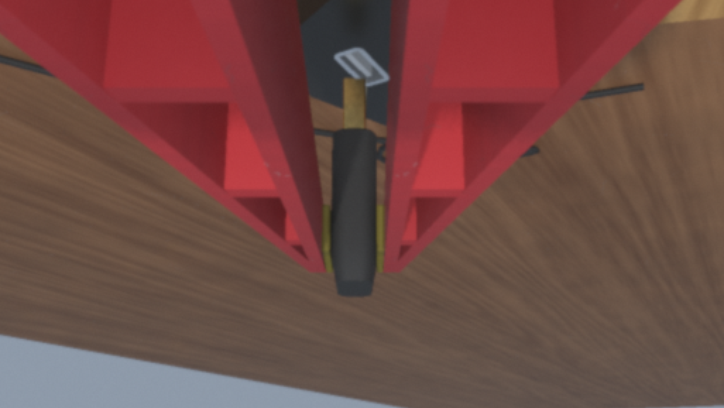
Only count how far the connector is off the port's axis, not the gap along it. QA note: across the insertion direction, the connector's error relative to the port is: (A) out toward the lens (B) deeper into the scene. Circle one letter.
A
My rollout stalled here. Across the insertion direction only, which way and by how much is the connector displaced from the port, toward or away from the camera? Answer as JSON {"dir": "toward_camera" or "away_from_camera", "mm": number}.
{"dir": "toward_camera", "mm": 5}
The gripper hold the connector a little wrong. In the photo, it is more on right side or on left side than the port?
Left side
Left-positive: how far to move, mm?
-2 mm
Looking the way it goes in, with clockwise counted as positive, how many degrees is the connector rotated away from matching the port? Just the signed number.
+29
